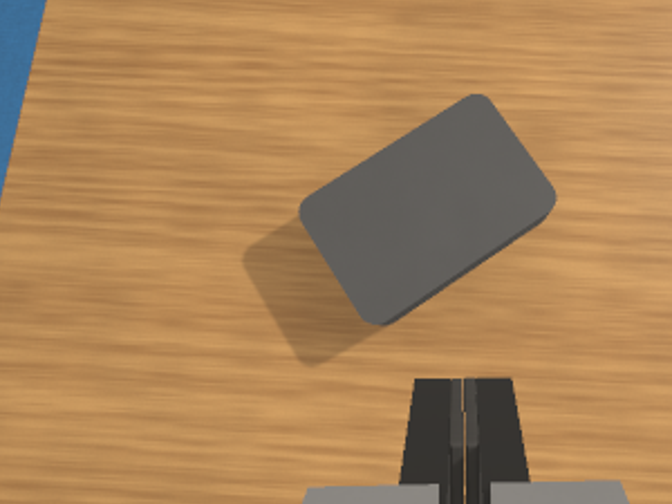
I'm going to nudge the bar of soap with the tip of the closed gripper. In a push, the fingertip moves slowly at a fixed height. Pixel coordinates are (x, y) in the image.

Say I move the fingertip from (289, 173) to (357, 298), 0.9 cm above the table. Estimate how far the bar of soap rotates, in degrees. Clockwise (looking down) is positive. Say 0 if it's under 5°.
-39
